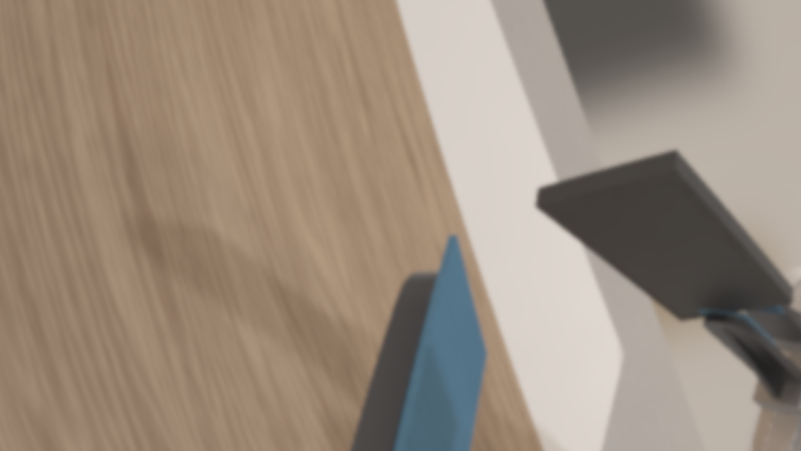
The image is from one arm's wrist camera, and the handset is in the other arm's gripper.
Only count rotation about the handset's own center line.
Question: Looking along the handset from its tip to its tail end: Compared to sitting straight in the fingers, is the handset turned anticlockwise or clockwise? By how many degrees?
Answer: Anticlockwise, 16°
